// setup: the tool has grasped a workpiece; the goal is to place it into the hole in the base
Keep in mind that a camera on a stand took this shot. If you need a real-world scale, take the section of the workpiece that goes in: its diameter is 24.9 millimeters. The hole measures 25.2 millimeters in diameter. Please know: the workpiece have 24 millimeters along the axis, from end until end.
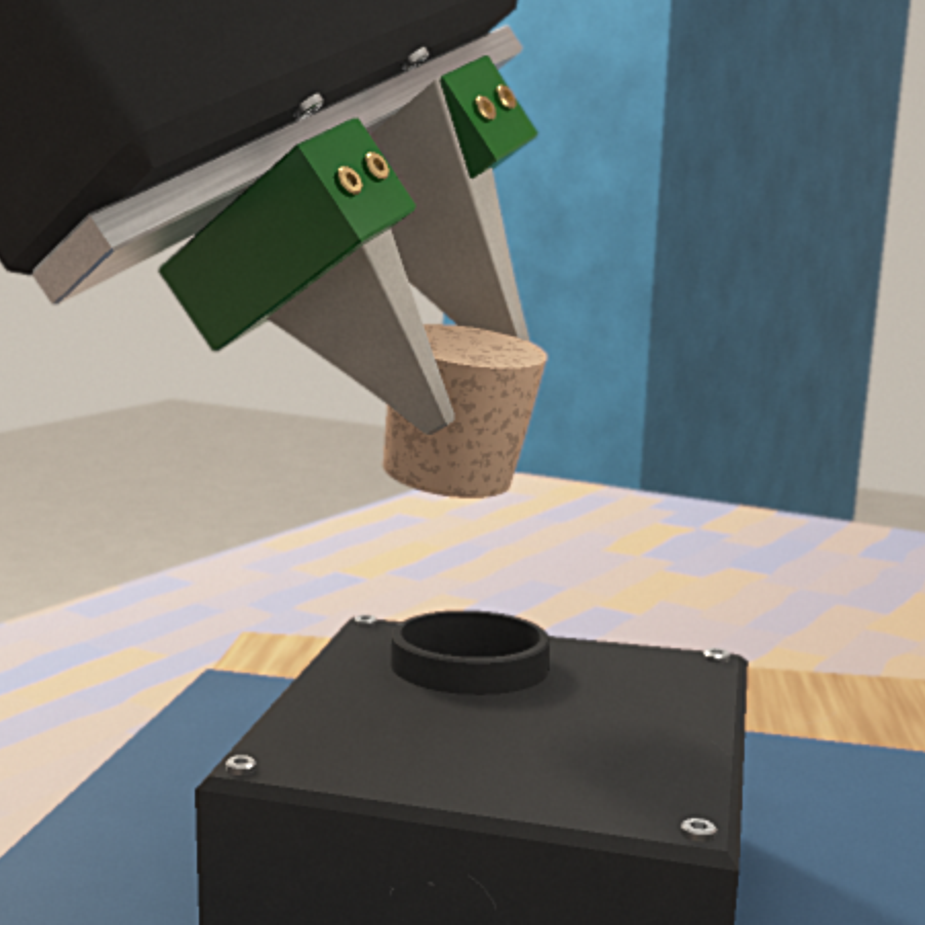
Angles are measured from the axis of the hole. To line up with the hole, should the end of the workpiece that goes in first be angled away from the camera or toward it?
toward
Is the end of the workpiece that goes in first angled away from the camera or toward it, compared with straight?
away
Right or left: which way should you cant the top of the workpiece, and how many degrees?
Left, 8 degrees
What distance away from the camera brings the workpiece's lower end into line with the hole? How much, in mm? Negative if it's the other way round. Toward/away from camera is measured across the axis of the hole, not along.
-2.3
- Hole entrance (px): (470, 633)
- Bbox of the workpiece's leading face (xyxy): [383, 451, 510, 498]
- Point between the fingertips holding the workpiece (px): (482, 393)
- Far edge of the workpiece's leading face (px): (448, 453)
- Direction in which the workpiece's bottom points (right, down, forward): [-0.10, 0.91, 0.41]
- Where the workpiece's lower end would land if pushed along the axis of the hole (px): (442, 628)
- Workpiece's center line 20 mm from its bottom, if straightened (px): (449, 362)
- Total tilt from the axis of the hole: 11°
